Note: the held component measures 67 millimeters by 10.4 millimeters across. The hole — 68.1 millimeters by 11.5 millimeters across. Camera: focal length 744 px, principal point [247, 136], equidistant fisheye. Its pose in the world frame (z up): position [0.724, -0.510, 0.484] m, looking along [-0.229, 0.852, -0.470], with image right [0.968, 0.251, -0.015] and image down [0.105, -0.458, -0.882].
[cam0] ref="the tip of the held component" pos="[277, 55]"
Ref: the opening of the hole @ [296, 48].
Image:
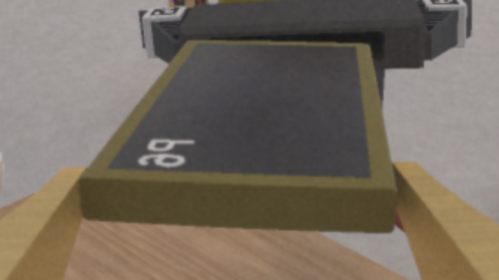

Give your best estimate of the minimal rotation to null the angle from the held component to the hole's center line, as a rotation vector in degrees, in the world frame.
[3, 1, 1]

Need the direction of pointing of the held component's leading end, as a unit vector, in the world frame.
[-0.14, 0.98, -0.13]

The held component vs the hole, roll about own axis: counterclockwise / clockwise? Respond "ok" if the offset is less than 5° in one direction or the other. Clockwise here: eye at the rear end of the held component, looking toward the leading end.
ok

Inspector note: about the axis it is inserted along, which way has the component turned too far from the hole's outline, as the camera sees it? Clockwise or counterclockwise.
clockwise

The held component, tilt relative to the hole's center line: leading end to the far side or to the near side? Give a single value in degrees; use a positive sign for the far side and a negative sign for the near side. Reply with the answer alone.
3

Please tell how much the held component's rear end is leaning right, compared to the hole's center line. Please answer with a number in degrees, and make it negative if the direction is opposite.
-1

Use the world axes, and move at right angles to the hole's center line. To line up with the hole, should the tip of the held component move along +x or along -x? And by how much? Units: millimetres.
+x, 6.4 mm

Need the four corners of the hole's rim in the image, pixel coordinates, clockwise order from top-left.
[206, 37], [385, 31], [385, 60], [209, 66]

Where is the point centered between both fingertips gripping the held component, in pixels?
[239, 177]

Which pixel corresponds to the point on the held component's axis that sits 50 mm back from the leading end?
[265, 96]

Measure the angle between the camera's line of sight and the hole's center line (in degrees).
17°

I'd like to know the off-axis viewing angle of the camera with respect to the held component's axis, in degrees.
15°

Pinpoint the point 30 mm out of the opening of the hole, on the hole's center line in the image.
[293, 74]

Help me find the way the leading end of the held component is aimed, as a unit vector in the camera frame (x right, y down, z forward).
[0.11, -0.35, 0.93]

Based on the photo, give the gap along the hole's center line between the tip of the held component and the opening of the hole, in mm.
13.5 mm

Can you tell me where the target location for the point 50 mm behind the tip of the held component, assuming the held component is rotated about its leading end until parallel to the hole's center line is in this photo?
[267, 105]

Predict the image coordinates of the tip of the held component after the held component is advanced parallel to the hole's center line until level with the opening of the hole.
[279, 44]

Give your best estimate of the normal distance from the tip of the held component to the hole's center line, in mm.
6.7 mm
